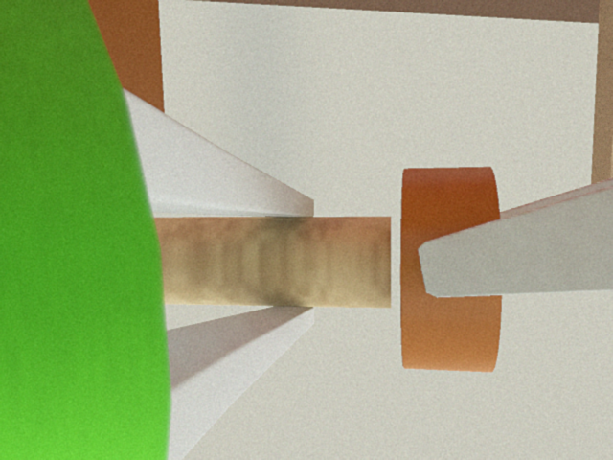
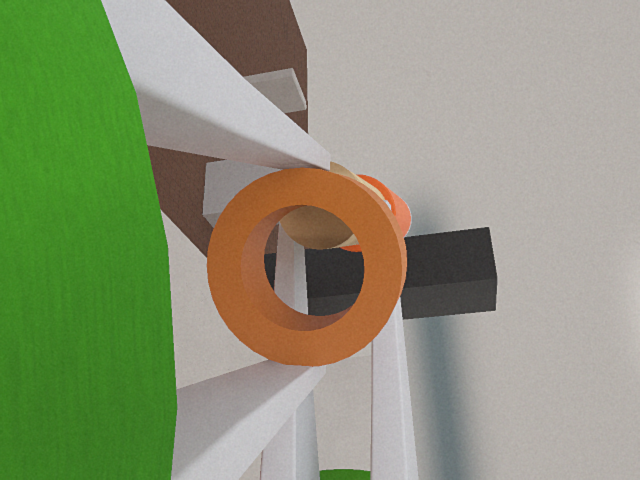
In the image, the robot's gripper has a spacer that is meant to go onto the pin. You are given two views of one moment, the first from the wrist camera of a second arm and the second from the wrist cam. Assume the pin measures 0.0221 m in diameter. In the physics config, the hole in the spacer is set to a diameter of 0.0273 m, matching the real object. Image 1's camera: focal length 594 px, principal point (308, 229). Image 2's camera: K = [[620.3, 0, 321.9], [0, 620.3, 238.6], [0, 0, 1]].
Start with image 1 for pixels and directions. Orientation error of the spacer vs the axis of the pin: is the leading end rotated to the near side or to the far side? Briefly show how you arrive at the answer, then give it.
If it were straight, the spacer would be seen about 91° from end-on
It's seen about 88° from end-on
Its back end leans 91 - 88 = 3° to the near side, so its leading end points to the far side
So: Far side
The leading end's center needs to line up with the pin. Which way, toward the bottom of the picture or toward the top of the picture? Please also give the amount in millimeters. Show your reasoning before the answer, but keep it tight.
Leading end at (403, 267), pin at (391, 262)
Gap along the axis ≈ 2.7 mm
Pushed straight on, it lands at (391, 267)
Its miss has a component of 5.1 px toward the bottom of the picture
Scale that way ≈ 4.36 px/mm
Offset = 5.1 / 4.36 = 1.2 mm
So: Up, 1.2 mm
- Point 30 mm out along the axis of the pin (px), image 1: (520, 263)
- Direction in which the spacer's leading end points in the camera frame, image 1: [-0.98, 0.00, 0.19]
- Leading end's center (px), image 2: (317, 260)
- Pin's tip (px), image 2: (319, 204)
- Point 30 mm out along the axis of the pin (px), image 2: (290, 198)
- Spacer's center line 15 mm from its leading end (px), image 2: (304, 266)
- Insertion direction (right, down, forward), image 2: [0.19, -0.01, 0.98]
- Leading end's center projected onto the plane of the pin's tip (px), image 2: (320, 259)
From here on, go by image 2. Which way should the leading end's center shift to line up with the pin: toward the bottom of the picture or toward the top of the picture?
Up
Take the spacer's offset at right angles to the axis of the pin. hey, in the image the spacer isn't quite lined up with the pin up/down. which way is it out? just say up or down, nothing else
down
